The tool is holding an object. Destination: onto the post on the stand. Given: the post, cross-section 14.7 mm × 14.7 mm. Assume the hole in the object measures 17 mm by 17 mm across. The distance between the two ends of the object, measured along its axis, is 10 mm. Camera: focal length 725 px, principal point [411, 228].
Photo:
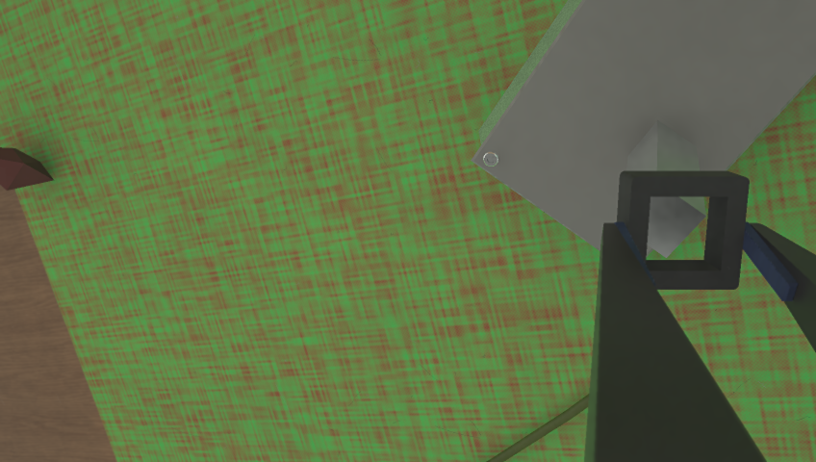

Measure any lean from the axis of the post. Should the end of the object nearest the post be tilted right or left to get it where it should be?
right
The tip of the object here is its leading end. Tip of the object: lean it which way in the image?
Right
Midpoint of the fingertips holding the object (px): [679, 229]
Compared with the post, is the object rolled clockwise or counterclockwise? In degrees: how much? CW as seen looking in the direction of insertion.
Counterclockwise, 32.9 degrees
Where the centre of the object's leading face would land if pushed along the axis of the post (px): [670, 210]
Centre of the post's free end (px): [661, 220]
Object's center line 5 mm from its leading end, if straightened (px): [671, 233]
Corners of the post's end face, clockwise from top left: [656, 181], [706, 216], [666, 258], [618, 224]
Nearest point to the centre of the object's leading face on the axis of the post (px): [661, 235]
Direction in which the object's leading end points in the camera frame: [0.00, -0.22, 0.98]
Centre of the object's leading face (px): [670, 224]
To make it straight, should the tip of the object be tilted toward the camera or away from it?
The tip should be tilted 9.0° toward the camera.
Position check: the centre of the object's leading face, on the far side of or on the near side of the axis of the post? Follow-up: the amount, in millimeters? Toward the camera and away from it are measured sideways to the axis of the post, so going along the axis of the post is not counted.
Near side, 2.8 mm
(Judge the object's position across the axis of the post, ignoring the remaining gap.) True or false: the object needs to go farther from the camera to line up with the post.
True
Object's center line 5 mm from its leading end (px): [678, 229]
